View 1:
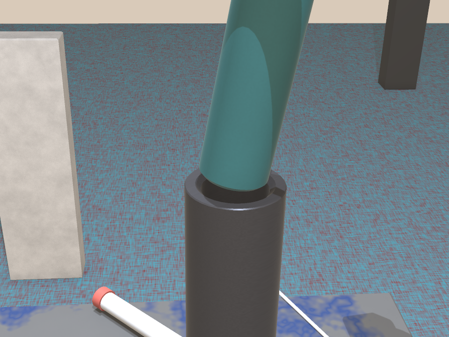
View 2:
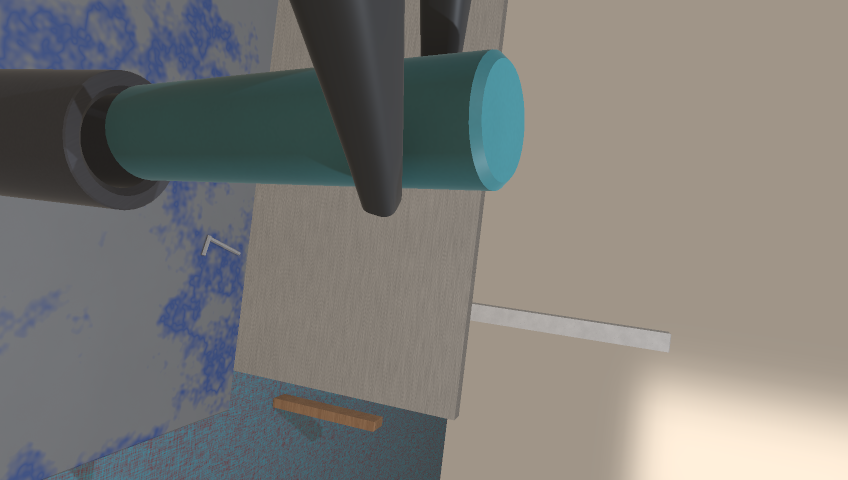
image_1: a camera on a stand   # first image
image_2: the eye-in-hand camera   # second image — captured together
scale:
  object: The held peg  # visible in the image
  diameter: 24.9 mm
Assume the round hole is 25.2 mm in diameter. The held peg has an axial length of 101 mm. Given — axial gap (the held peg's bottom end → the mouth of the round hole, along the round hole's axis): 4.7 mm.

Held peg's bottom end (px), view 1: [232, 175]
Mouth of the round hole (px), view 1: [235, 183]
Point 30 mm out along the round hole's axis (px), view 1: [237, 105]
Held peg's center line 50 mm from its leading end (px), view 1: [263, 38]
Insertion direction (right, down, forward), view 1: [-0.02, 0.90, 0.44]
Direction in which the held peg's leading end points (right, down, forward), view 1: [-0.19, 0.87, 0.45]
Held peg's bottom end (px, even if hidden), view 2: [147, 133]
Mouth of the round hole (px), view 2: [128, 141]
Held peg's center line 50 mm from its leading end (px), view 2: [288, 128]
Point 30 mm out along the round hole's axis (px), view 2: [219, 147]
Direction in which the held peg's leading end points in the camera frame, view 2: [-0.87, -0.07, 0.48]
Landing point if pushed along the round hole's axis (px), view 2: [133, 132]
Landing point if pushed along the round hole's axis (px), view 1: [232, 187]
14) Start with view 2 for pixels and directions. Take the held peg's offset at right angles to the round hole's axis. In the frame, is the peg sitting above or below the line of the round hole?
Above
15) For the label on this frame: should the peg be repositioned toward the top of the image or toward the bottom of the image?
Bottom
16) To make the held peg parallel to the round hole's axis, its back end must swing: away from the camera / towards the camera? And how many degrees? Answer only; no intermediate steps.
Away, 9.3 degrees
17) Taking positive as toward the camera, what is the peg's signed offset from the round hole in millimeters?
-1.8 mm
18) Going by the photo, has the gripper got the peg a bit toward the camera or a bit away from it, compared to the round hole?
A bit away from the camera, 1.8 mm.
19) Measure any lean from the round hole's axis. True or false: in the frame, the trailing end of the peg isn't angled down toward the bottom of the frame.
True
